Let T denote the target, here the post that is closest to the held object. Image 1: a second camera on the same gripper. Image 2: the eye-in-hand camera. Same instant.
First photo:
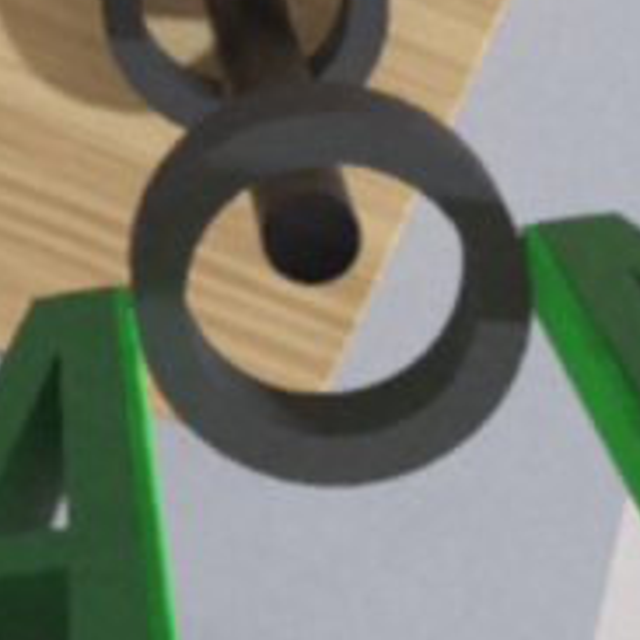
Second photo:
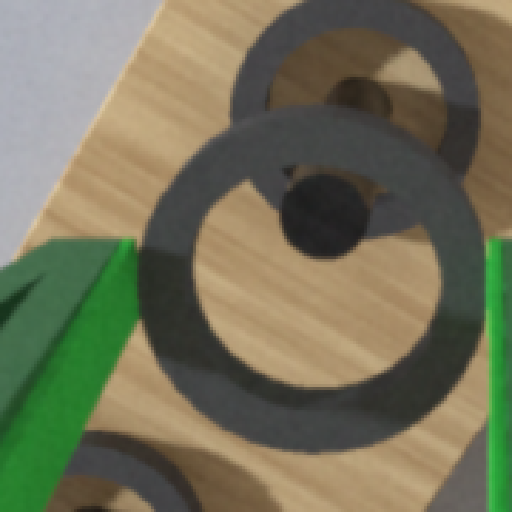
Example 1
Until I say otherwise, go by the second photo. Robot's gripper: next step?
It's lined up and straight, so guide it straight on.
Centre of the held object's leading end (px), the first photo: (320, 261)
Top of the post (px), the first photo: (311, 238)
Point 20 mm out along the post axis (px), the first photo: (365, 428)
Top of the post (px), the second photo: (323, 217)
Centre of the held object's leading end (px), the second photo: (318, 270)
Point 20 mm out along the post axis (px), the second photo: (297, 299)
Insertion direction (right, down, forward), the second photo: [-0.01, -0.26, 0.96]
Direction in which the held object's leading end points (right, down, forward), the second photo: [-0.01, -0.26, 0.96]
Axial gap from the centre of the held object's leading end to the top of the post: 6 mm
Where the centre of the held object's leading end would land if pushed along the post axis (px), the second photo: (325, 245)
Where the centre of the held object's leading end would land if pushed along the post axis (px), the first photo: (304, 208)
